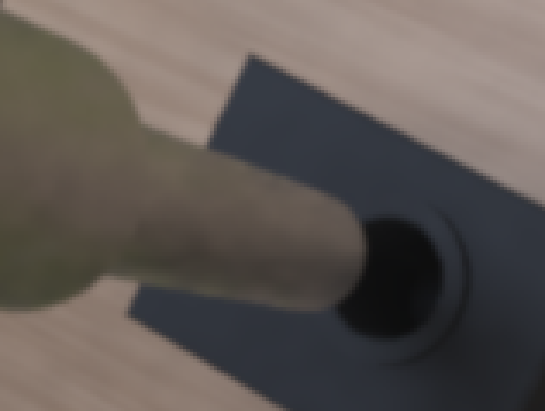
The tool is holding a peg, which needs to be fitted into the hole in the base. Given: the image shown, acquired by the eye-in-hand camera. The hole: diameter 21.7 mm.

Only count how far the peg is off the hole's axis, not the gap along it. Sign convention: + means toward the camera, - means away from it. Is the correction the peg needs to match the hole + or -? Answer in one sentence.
The correction is -.

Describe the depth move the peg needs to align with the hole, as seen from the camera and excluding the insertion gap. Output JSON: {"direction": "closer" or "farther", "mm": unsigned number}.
{"direction": "farther", "mm": 4.9}

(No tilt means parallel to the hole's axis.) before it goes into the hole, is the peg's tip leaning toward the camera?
no

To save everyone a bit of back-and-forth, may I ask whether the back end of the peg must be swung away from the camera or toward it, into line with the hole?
Away

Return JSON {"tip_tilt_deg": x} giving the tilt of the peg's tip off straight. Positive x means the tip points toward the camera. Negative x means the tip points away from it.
{"tip_tilt_deg": -5}
